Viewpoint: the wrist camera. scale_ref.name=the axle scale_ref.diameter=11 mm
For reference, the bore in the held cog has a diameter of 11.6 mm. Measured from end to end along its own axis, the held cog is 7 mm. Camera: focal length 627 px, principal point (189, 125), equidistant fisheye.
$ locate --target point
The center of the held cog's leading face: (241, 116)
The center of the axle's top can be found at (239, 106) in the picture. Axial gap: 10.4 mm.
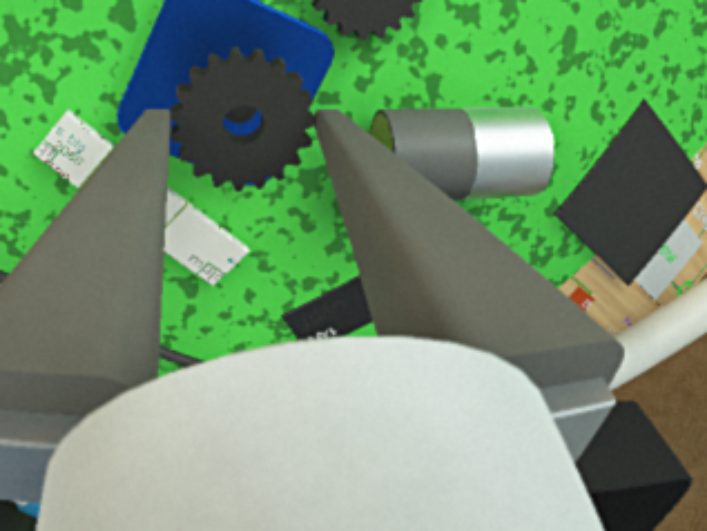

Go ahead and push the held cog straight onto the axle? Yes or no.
Yes. It's lined up and straight, so slide it straight on.

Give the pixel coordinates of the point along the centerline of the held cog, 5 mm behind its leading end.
(243, 122)

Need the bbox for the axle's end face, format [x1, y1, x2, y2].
[221, 89, 257, 123]

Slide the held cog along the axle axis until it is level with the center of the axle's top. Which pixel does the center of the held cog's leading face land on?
(238, 105)

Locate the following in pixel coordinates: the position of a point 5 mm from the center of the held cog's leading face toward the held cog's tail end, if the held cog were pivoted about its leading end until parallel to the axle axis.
(243, 122)
